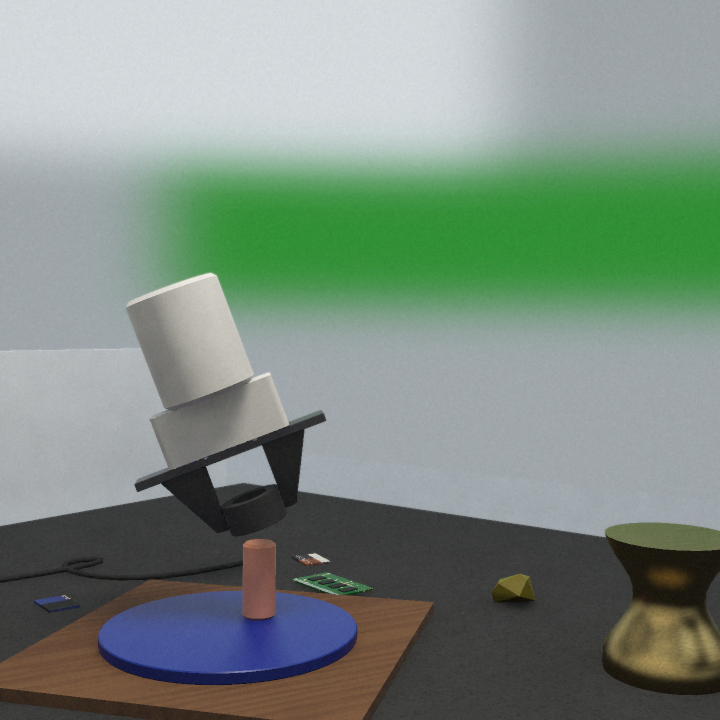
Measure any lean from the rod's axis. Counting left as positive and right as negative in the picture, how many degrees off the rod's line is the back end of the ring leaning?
21°
